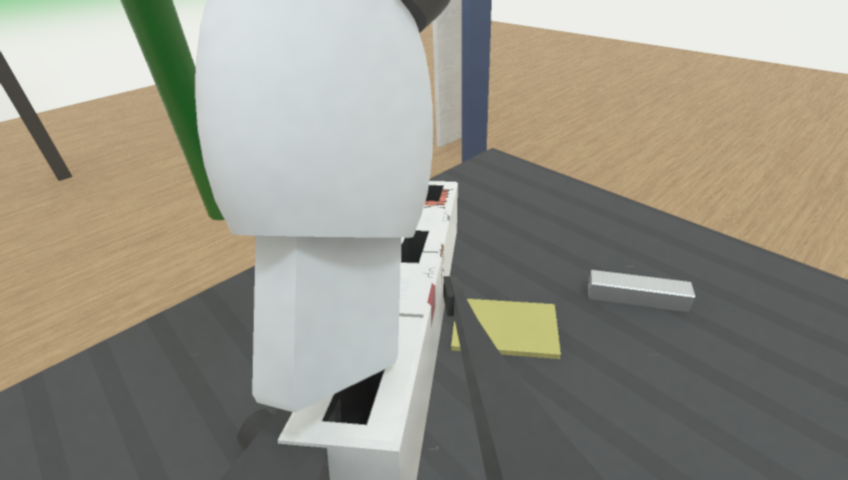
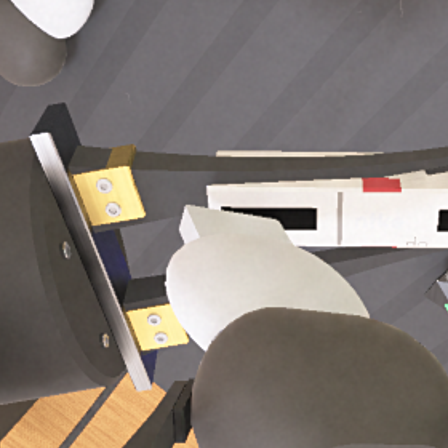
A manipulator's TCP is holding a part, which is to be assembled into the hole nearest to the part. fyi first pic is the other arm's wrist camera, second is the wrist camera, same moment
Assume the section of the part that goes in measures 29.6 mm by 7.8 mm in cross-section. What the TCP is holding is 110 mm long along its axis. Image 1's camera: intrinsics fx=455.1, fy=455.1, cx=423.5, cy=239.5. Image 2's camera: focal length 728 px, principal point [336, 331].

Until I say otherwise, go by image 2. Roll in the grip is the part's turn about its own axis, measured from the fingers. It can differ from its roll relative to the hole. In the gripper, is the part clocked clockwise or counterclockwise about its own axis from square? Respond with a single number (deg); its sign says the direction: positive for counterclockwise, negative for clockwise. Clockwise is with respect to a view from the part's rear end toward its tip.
-20
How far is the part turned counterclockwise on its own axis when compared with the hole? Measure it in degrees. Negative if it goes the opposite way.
-20
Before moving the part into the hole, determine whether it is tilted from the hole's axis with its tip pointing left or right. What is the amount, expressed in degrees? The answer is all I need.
20° left
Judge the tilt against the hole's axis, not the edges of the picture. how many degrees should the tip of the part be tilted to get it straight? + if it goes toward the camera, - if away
+5°
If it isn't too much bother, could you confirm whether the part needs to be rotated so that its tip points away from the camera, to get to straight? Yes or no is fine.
No
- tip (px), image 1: [335, 380]
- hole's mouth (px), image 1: [365, 369]
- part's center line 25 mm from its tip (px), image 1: [339, 235]
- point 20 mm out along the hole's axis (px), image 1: [359, 280]
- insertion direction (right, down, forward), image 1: [0.01, 0.93, 0.36]
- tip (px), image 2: [228, 223]
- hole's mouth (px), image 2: [269, 218]
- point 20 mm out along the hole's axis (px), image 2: [265, 252]
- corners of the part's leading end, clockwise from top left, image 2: [186, 204], [274, 219], [268, 240], [180, 227]
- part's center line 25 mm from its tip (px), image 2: [250, 264]
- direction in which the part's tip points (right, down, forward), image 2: [-0.35, -0.57, 0.75]
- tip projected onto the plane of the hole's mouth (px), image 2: [231, 213]
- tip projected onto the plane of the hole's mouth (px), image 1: [338, 410]
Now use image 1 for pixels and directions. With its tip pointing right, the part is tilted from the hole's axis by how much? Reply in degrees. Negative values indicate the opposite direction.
-6
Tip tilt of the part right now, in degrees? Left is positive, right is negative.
+6°
